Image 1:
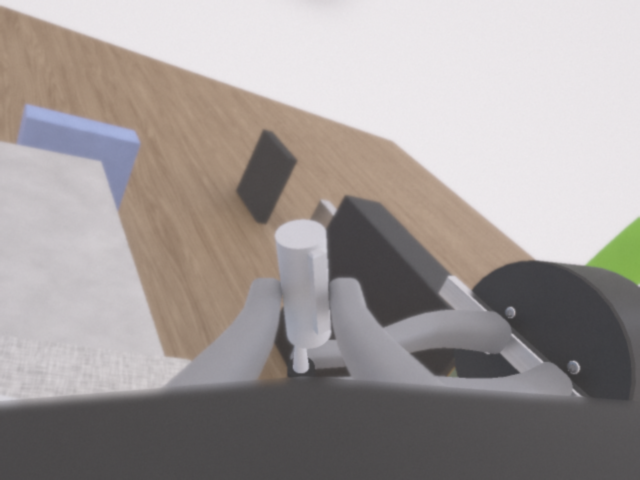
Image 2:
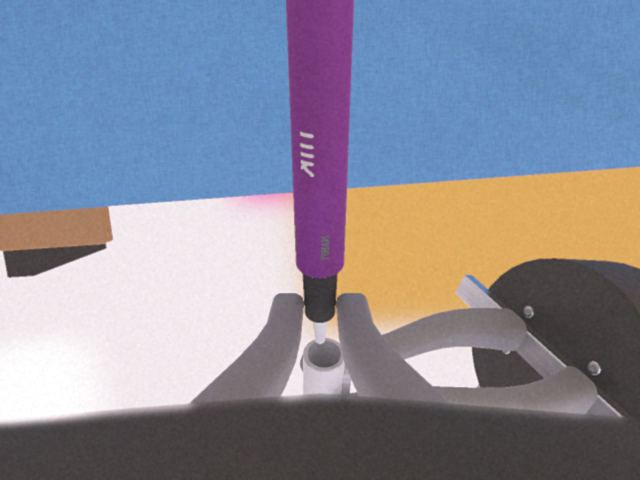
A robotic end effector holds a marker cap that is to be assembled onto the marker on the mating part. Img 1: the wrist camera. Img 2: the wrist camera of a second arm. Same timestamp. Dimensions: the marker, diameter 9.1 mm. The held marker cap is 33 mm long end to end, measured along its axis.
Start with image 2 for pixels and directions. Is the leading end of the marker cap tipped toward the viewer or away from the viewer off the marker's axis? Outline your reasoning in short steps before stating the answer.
Leading end at (324, 353)
10 mm back along its center line: (323, 375)
If it were straight, that would be at (324, 376)
The difference has a component of 1.2 px away from the viewer
At about 2.79 px/mm, that's 1.2 / 2.79 = 0.4 mm
Its rear end leans asin(0.4 / 10) = 2° that way, so its leading end points toward the viewer
So: toward
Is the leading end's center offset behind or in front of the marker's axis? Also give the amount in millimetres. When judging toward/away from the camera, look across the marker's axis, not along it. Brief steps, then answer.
Image 2: leading end at (324, 353), marker at (320, 340)
Image 1: leading end at (309, 332), marker at (300, 340)
Let g be the gap along the axis, d the offset away from image 2's camera, and s the offset to the right in image 2
s ≈ 1.2 mm
In image 2 it looks 3.7 mm out along the axis: 0.67 g - 0.74 d = 3.7
In image 1 it looks 2.5 mm across the axis (right is positive): -0.92 d + 0.4 s = 2.5
Solving: g = 3.1 mm, d = -2.2 mm
So: 2.2 mm in front
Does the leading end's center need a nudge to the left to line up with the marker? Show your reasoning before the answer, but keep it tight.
Leading end at (324, 353), marker at (320, 340)
Gap along the axis ≈ 3.1 mm
Pushed straight on, it lands at (324, 346)
Its miss has a component of 4.3 px to the right
Scale that way ≈ 3.59 px/mm
Offset = 4.3 / 3.59 = 1.2 mm
So: yes
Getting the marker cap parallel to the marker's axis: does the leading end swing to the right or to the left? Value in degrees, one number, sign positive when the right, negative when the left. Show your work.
Leading end at (324, 353)
10 mm back along its center line: (323, 375)
If it were straight, that would be at (324, 376)
The difference has a component of 0.7 px to the left
At about 3.41 px/mm, that's 0.7 / 3.41 = 0.2 mm
Its rear end leans asin(0.2 / 10) = 1° that way, so its leading end points to the right
So: -1
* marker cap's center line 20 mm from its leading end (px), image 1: (304, 276)
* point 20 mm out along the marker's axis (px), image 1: (298, 285)
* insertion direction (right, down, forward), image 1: [0.00, 0.81, 0.58]
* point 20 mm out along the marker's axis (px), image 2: (320, 384)
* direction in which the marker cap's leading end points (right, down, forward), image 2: [0.02, -0.78, -0.63]
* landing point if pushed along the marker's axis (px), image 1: (309, 340)
